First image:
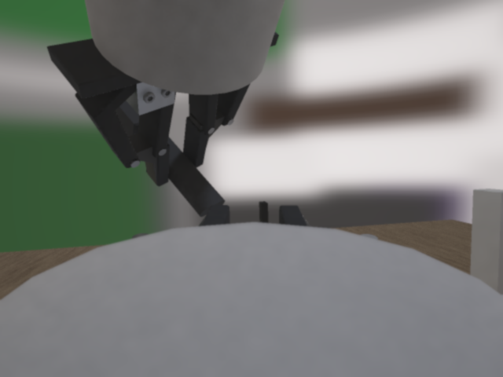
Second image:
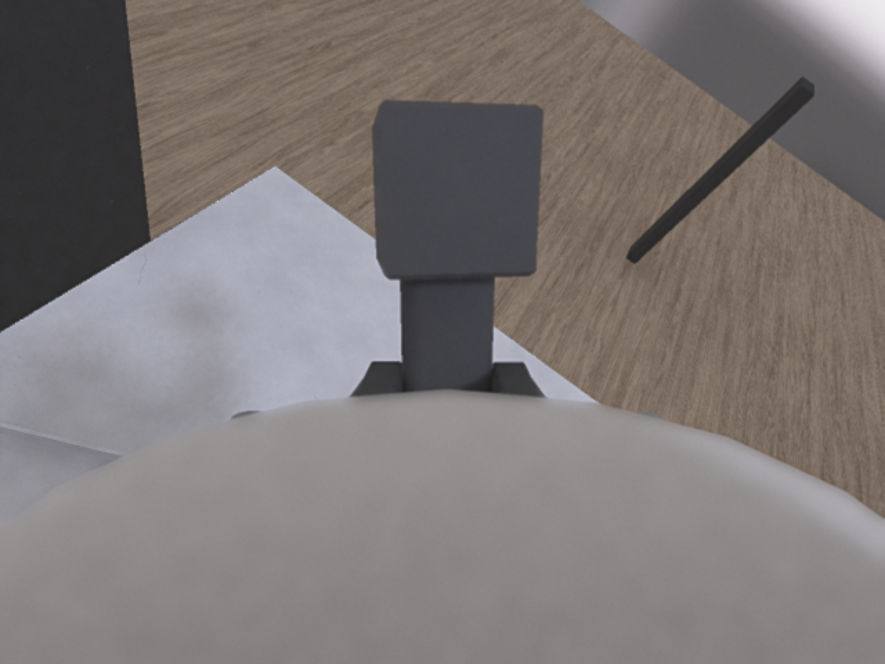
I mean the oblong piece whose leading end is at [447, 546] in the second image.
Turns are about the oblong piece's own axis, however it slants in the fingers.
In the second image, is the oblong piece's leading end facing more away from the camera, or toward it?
away
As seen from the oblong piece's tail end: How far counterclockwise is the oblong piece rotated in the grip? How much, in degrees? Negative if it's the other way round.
11
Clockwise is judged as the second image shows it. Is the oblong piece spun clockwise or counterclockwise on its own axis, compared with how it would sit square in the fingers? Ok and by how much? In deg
11° counterclockwise
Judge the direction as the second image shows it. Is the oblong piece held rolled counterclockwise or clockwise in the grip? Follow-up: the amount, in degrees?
11° counterclockwise
